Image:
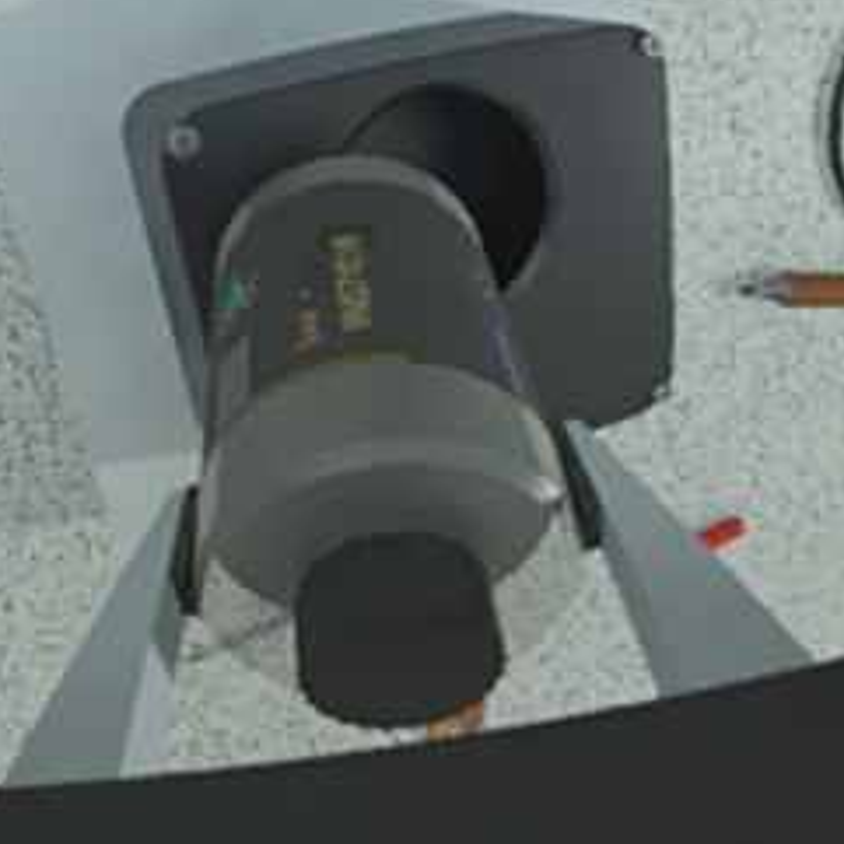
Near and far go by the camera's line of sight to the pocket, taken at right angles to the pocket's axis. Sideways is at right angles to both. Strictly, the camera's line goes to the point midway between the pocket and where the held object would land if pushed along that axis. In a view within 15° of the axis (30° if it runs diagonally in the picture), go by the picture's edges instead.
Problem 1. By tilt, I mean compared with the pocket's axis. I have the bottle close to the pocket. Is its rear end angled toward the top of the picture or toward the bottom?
Bottom

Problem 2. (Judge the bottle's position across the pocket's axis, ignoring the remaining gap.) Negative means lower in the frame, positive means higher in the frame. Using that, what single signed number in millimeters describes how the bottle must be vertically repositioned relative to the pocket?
+21.6 mm

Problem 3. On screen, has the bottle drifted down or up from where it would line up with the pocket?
Down

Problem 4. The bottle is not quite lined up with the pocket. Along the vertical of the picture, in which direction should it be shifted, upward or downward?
Upward

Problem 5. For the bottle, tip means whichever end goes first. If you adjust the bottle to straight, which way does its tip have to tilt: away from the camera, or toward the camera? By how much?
Toward the camera, 7 degrees

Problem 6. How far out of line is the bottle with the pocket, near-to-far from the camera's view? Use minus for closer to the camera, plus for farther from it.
-18.5 mm
